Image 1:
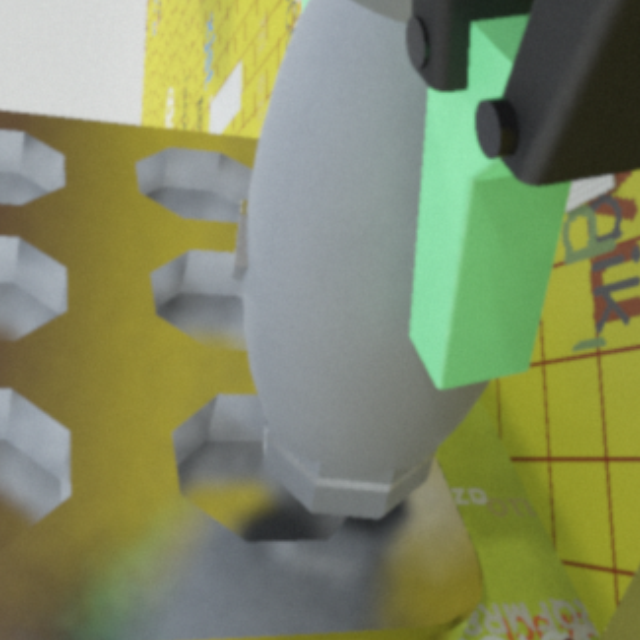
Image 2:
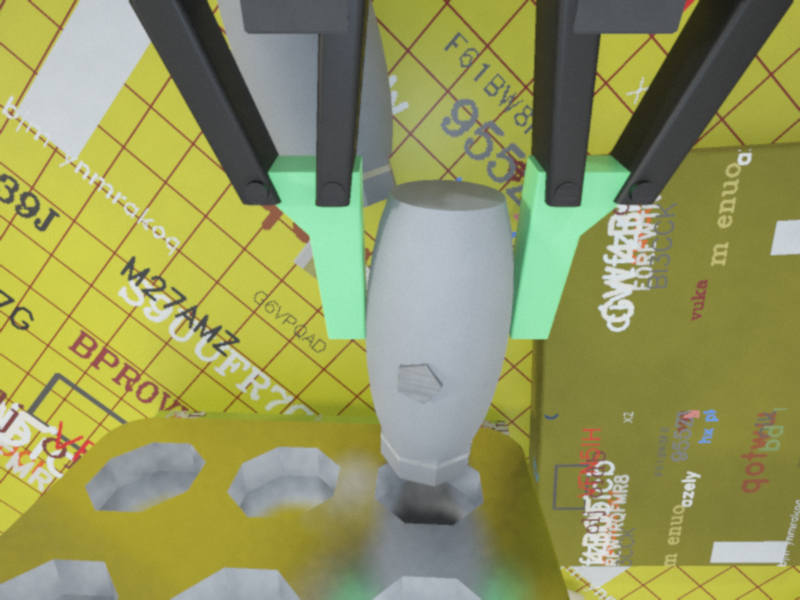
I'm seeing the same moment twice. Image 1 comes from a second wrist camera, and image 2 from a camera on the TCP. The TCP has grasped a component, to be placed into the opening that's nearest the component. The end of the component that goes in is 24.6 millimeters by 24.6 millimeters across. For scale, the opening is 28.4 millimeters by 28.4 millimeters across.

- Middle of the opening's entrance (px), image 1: [269, 462]
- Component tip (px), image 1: [343, 451]
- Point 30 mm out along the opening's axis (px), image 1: [318, 306]
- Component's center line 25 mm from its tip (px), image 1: [371, 331]
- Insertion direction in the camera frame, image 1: [-0.24, 0.84, 0.49]
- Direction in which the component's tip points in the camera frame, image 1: [-0.14, 0.82, 0.56]
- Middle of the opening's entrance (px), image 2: [428, 484]
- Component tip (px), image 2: [426, 452]
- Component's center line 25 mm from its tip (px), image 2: [431, 382]
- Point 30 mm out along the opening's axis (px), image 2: [431, 386]
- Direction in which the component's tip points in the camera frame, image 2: [-0.03, 0.89, 0.45]
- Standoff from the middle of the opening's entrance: 2 mm
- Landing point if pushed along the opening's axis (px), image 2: [426, 457]
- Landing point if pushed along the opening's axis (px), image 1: [340, 459]
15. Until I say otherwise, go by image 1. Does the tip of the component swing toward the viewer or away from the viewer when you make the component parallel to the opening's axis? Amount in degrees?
5° toward
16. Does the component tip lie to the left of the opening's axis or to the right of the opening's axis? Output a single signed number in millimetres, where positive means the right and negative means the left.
10
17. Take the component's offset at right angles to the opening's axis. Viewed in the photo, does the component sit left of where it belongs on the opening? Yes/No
No
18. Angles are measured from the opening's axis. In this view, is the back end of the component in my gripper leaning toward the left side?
Yes
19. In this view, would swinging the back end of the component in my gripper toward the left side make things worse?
Yes
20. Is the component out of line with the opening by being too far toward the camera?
No
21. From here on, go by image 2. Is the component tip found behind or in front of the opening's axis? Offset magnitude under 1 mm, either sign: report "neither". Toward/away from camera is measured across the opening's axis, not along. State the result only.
Behind
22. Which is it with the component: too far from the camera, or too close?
Too far from the camera, 12 mm.
